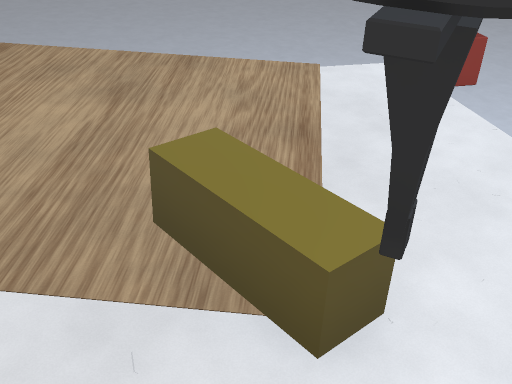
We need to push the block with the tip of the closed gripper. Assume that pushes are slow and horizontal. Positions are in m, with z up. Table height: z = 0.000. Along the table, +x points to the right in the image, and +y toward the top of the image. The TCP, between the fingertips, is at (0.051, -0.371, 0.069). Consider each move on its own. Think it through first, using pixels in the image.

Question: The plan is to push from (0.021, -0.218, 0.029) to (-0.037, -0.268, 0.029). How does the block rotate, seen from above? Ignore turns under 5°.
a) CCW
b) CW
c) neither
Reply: Center of mass: (259, 225)
Path: (275, 142) to (162, 182)
Looking along the push, its line passes 0.051 m right of the center of mass.
Pushing on the right turns it counterclockwise.
Answer: a

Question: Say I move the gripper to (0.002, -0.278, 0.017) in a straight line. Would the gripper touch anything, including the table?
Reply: Path of the gripper's tip: (393, 247) to (239, 216)
Height above the table: 0.069 m to 0.017 m
After 0.056 m, a finger hits the block at (309, 229).
Answer: Yes.

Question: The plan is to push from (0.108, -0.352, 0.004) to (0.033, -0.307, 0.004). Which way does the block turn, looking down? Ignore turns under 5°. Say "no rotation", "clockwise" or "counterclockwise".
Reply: Center of mass: (259, 225)
Path: (499, 355) to (305, 275)
The line of the push goes through the center of mass.
That leaves almost no lever to turn it.
Answer: no rotation

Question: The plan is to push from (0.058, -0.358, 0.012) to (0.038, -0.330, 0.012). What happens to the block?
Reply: Center of mass: (259, 225)
Path: (382, 347) to (323, 297)
Looking along the push, its line passes 0.001 m right of the center of mass.
That leaves almost no lever to turn it.
Answer: It slides along with almost no turn.

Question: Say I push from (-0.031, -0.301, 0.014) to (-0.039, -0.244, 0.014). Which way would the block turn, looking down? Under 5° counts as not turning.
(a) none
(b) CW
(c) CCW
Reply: Center of mass: (259, 225)
Path: (167, 246) to (167, 184)
Looking along the push, its line passes 0.043 m left of the center of mass.
Pushing on the left turns it clockwise.
Answer: b

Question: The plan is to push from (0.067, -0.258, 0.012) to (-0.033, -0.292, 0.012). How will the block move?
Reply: Center of mass: (259, 225)
Path: (363, 206) to (165, 238)
Looking along the push, its line passes 0.015 m right of the center of mass.
Pushing on the right turns it counterclockwise.
Answer: It slides, and turns counterclockwise by about 45° (seen from above).
